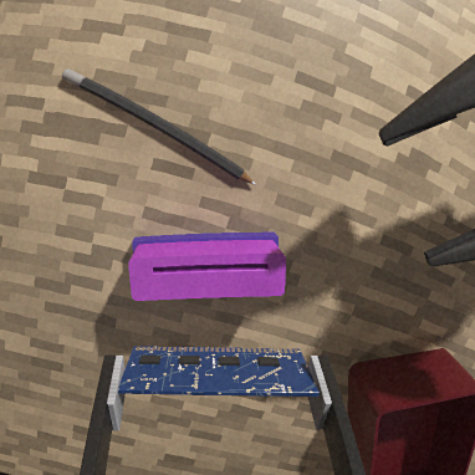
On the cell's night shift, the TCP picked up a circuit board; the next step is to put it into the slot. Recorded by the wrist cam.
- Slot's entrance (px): (210, 268)
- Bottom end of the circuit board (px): (217, 349)
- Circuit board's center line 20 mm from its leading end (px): (218, 373)
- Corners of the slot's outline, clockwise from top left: (152, 268), (268, 264), (268, 269), (153, 273)
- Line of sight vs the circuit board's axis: 25 degrees
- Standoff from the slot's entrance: 88.5 mm
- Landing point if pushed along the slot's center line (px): (208, 276)

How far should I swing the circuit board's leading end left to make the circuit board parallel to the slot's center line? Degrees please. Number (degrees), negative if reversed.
2

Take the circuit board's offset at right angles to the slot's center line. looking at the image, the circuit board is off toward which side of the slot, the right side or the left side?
the left side

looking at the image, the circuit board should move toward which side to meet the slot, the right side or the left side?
the right side

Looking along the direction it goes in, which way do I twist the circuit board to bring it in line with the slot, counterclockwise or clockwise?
Twist it 2° counterclockwise.

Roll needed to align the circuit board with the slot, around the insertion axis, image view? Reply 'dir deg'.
ccw 2

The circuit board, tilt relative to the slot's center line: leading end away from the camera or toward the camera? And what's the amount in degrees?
Away, 3 degrees

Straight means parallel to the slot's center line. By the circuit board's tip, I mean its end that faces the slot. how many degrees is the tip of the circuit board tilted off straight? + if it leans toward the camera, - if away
-3°

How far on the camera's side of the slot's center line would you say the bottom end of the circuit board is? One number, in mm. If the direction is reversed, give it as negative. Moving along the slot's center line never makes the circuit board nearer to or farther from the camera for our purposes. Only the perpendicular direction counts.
-4.8
